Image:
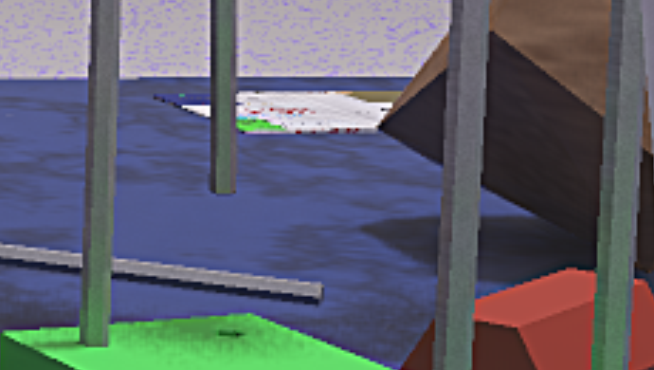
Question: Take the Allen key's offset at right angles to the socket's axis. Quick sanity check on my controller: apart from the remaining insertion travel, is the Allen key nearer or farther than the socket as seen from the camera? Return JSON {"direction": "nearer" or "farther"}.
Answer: {"direction": "farther"}

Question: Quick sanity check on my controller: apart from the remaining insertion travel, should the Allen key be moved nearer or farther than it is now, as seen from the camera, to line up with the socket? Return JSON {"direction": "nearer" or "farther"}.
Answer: {"direction": "nearer"}

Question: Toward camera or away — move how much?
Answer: 40 mm toward the camera.

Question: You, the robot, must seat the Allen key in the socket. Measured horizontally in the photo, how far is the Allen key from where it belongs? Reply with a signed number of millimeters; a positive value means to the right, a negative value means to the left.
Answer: -2 mm

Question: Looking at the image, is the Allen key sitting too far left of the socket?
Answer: Yes

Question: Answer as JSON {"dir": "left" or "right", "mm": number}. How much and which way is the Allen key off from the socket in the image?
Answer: {"dir": "left", "mm": 2}

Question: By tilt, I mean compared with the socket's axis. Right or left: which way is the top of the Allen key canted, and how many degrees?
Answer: Left, 2 degrees
